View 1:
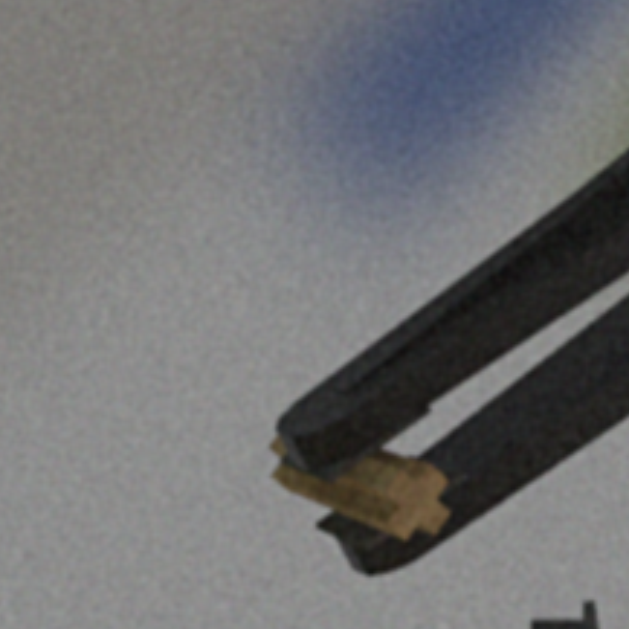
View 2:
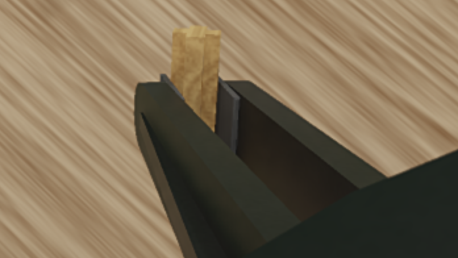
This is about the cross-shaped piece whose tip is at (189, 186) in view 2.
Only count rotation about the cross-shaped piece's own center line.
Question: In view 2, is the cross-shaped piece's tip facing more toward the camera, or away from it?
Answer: away
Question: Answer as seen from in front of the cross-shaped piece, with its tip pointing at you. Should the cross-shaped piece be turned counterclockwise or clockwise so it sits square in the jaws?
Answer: clockwise
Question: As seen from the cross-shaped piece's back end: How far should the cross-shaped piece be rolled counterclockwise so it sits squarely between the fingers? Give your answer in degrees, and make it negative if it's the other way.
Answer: 20
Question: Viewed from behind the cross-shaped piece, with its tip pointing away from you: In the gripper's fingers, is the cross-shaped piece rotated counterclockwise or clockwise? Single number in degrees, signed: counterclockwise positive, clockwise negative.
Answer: -20
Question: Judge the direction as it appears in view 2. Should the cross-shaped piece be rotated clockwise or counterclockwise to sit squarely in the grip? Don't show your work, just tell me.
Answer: counterclockwise
